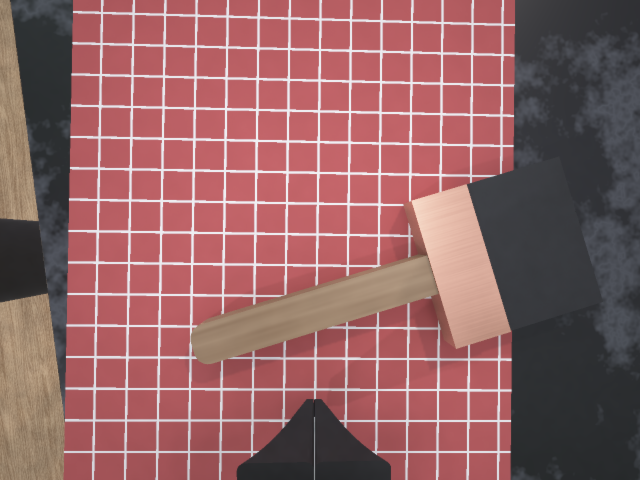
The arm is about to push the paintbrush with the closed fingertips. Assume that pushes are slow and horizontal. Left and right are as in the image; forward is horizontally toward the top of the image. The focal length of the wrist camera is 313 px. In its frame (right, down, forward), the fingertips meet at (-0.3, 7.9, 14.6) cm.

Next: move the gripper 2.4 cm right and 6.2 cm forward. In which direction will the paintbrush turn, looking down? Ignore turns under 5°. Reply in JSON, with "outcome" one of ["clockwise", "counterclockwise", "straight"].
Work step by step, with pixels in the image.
The push goes from (314, 410) to (364, 276).
In the image, it goes mostly up.
The center of mass is at (438, 270).
The push's line passes left of the center of mass.
Pushing up, left of the center of mass, turns it clockwise.
Answer: {"outcome": "clockwise"}
